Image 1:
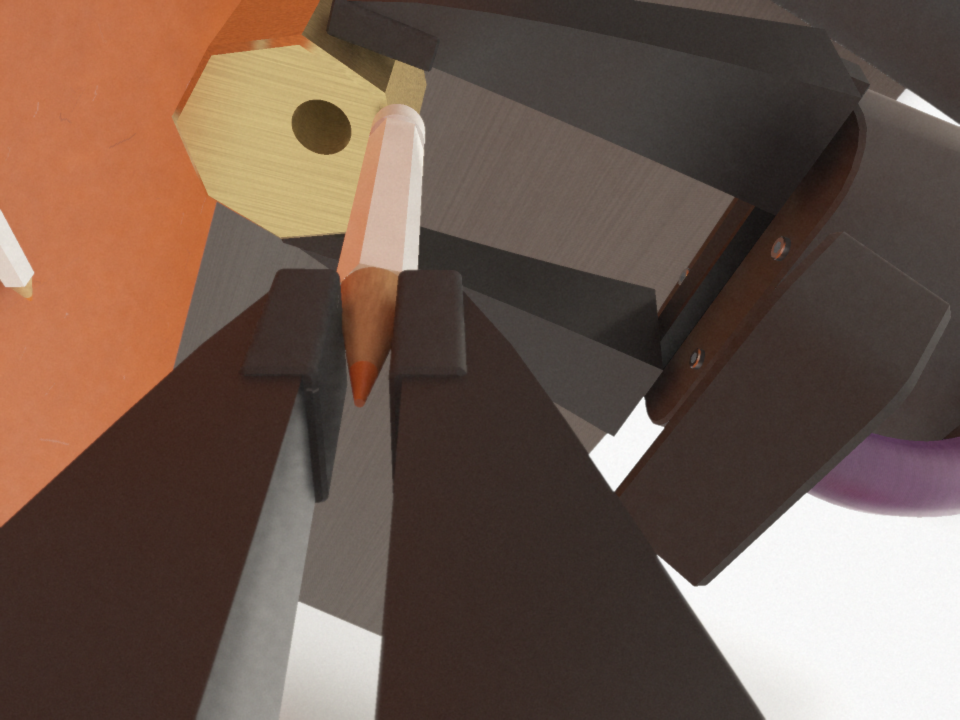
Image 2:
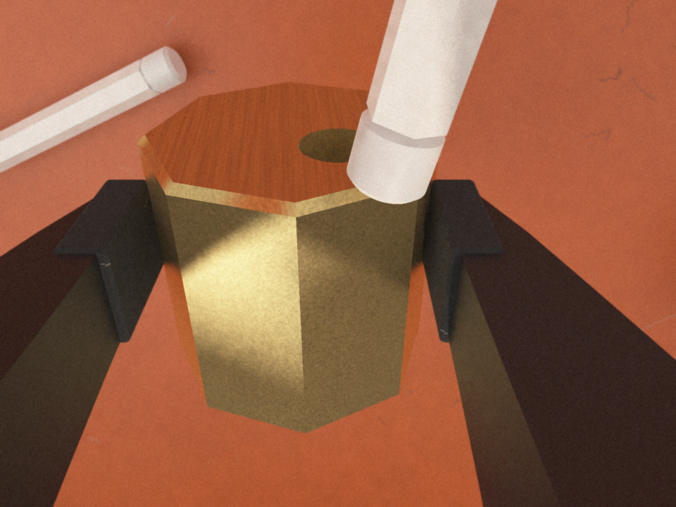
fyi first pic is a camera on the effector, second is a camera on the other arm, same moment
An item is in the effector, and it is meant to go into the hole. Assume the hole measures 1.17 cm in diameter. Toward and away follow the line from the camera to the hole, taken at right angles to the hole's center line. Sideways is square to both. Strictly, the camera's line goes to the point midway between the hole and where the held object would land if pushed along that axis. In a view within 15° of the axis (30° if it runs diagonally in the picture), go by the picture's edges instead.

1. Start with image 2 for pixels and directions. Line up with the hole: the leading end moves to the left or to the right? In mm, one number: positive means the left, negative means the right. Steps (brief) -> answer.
Leading end at [384, 185], hole at [338, 144]
Gap along the axis ≈ 1.0 mm
Pushed straight in, it lands at [383, 192]
Its miss has a component of 46.5 px to the right
Scale that way ≈ 7.4 px/mm
Offset = 46.5 / 7.4 = 6.3 mm
Answer: +6.3

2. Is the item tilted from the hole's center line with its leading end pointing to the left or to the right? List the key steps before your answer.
Leading end at [384, 185]
10 mm back along its center line: [408, 111]
If it were straight, that would be at [388, 107]
The difference has a component of 19.7 px to the right
At about 8.8 px/mm, that's 19.7 / 8.8 = 2.2 mm
Its back end leans asin(2.2 / 10) = 13° that way, so its leading end points to the left
Answer: Left

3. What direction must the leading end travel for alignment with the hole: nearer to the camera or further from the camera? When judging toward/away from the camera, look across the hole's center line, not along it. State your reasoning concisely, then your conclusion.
Image 2: leading end at [384, 185], hole at [338, 144]
Image 1: leading end at [398, 129], hole at [321, 127]
Let g be the gap along the axis, d the offset away from image 2's camera, and s the offset to the right in image 2
s ≈ 6.3 mm
In image 2 it looks -5.0 mm out along the axis: 0.91 g + 0.42 d - 0.02 s = -5.0
In image 1 it looks 13.2 mm across the axis (right is positive): -1.0 d - 0.1 s = 13.2
Solving: g = 1.0 mm, d = -13.8 mm
Answer: Further
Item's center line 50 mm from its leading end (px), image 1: [383, 235]
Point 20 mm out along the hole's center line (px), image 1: [298, 183]
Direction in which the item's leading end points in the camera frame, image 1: [-0.04, -0.54, 0.84]
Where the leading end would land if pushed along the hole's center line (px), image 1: [399, 126]

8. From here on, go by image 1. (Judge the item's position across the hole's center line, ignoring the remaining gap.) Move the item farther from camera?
Yes

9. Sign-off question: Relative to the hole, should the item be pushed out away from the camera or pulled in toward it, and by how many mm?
Out away from the camera, 6.5 mm

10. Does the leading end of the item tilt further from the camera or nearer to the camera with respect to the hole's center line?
Further
